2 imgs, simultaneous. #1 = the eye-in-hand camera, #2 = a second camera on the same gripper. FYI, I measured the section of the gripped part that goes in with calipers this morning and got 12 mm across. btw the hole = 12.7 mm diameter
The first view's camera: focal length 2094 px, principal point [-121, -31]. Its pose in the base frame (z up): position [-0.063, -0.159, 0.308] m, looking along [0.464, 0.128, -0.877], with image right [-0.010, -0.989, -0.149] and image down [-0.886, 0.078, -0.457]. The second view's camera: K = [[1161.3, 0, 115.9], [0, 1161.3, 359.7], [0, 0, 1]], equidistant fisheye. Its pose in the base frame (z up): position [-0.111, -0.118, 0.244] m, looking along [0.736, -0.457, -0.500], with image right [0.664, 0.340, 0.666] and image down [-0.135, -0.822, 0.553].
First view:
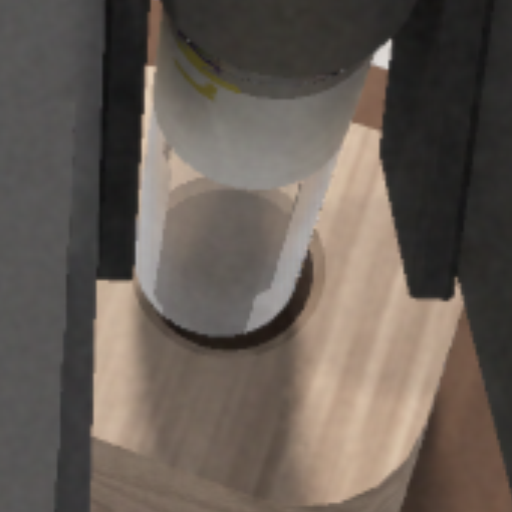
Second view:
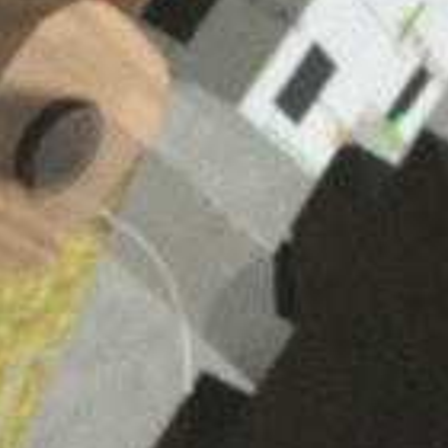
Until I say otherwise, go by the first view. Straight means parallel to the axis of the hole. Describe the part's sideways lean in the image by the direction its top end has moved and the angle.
Right, 4.7°
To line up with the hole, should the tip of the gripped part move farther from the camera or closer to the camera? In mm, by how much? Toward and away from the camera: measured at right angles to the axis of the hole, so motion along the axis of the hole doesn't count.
0 mm
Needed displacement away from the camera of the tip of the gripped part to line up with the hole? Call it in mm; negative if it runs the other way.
0
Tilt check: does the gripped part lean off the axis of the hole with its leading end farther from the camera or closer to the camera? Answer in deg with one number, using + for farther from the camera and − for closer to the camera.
+0.2
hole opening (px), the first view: [227, 264]
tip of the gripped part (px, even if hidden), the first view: [215, 261]
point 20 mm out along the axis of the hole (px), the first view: [226, 163]
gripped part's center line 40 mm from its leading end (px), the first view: [267, 27]
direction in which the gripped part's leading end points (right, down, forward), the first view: [0.07, 0.45, 0.89]
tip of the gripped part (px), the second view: [69, 148]
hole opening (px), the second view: [59, 147]
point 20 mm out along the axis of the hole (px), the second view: [174, 229]
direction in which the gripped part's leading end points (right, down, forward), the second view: [-0.63, -0.62, 0.47]
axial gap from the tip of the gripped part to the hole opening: 2 mm
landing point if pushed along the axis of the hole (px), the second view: [59, 141]
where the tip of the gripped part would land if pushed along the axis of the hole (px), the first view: [215, 270]
